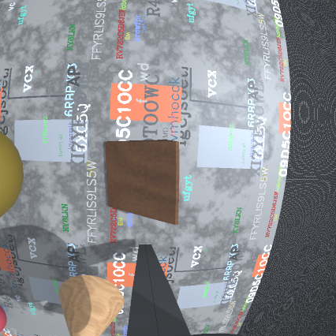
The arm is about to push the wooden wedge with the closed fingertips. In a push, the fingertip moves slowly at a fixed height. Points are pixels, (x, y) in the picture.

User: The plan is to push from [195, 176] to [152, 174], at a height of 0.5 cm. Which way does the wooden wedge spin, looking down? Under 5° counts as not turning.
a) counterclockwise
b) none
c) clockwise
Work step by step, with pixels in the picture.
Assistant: In the picture, it goes mostly left.
The center of mass is at [147, 176].
The push's line passes through the center of mass.
Pushing left, through the center of mass, slides it with almost no turn.
Answer: b
